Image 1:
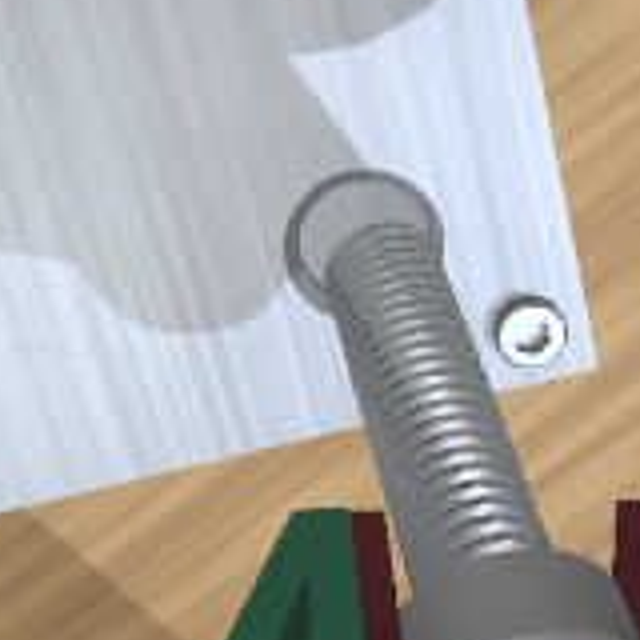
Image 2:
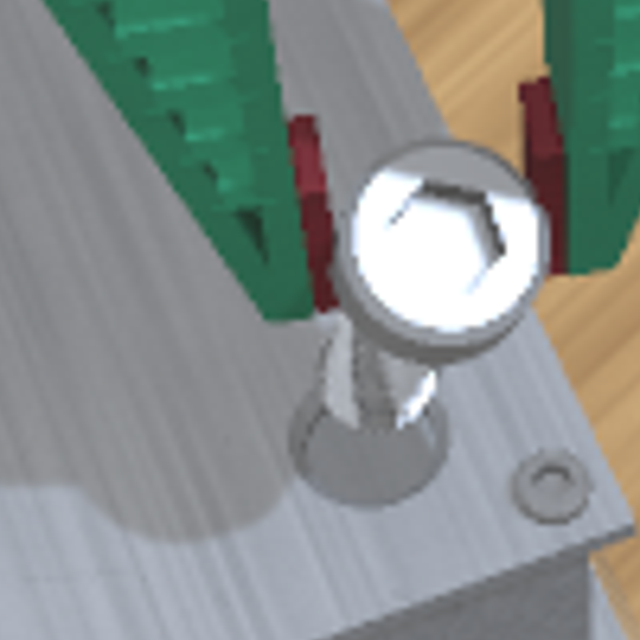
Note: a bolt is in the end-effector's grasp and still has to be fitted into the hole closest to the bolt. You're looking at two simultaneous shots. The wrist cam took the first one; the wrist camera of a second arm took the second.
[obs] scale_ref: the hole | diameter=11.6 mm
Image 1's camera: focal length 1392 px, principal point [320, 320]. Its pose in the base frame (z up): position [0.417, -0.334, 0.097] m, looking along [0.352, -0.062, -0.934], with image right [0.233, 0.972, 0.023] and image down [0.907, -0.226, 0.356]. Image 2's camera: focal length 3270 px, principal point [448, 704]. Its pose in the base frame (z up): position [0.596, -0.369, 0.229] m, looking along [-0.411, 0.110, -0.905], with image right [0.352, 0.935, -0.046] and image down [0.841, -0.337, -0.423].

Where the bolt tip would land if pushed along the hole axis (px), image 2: [378, 426]
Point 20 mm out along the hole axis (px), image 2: [352, 315]
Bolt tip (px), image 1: [380, 267]
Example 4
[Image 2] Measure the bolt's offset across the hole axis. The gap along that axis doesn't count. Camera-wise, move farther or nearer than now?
Nearer
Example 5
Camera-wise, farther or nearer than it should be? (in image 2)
Farther
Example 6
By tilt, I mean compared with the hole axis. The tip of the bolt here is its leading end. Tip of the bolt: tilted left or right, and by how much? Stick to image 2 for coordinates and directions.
Left by 8°
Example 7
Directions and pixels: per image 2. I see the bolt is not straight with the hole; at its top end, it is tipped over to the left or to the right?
It is tipped to the right.
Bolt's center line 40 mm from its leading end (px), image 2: [437, 255]
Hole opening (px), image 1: [364, 247]
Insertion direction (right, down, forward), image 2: [0.05, 0.42, 0.90]
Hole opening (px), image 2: [369, 436]
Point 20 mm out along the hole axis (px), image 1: [378, 329]
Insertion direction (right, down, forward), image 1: [-0.02, -0.36, 0.93]
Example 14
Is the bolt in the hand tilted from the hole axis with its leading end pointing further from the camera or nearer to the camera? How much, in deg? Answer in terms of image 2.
Further, 19°
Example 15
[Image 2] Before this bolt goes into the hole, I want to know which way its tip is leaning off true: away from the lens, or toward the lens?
Away from the lens
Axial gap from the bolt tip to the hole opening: 0.82 cm
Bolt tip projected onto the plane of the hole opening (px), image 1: [374, 237]
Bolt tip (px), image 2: [372, 378]
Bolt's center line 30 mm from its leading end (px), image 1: [470, 537]
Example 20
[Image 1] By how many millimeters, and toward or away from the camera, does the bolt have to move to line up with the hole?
0.7 mm away from the camera.
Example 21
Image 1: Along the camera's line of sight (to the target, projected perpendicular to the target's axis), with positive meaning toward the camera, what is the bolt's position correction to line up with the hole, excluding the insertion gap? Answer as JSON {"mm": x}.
{"mm": -0.7}
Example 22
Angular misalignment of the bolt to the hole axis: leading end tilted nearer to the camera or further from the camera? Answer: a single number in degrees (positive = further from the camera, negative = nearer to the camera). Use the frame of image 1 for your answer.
-20
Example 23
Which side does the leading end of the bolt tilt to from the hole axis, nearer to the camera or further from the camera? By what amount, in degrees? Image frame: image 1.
Nearer, 20°
